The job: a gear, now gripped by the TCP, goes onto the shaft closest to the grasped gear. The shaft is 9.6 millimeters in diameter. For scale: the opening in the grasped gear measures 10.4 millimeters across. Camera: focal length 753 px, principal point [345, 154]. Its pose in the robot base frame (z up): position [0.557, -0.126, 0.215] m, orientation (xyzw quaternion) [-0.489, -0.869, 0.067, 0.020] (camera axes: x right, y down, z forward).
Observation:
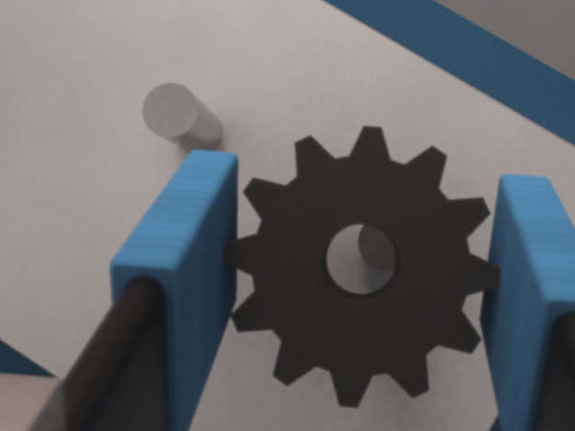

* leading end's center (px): [361, 258]
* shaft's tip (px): [386, 242]
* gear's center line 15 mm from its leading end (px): [360, 264]
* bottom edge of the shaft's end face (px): [386, 271]
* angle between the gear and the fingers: 25°
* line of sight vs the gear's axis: 3°
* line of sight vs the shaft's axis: 2°
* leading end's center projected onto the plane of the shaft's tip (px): [361, 258]

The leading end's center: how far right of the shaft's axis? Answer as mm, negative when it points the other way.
-4.1

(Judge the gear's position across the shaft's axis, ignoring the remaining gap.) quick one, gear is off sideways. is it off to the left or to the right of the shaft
to the left

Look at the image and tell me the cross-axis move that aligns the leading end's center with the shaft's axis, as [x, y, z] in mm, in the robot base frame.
[-4.5, 2.1, 0.0]

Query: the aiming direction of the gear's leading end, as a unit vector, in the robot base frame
[-0.04, -0.03, -1.00]

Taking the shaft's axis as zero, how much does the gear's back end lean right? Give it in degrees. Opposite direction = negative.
0

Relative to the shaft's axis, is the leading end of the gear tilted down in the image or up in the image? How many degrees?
up, 3°

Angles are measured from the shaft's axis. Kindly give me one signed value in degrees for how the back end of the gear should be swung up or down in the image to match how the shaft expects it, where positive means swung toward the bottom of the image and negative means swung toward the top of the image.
-3°

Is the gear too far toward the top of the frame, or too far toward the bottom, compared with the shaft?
Too far toward the bottom
